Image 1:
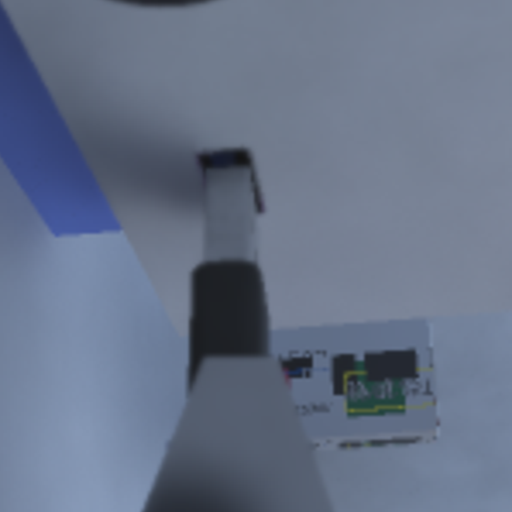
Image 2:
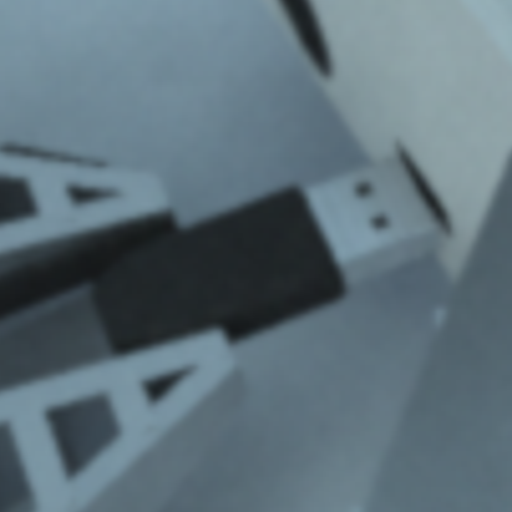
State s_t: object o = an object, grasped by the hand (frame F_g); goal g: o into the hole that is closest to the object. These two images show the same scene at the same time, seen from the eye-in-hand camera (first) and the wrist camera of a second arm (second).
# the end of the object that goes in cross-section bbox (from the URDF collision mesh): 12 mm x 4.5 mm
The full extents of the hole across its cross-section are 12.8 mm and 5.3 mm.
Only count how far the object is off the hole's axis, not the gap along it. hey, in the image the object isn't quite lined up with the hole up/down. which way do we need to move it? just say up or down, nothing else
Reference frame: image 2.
up
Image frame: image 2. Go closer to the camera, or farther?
Farther.
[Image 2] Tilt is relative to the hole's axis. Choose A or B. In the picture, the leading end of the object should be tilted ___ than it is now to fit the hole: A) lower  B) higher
B
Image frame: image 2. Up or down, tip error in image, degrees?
Down 3°
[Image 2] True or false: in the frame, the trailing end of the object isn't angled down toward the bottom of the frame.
True
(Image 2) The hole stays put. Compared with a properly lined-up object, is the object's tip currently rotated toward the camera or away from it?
The tip is rotated 4° toward the camera.
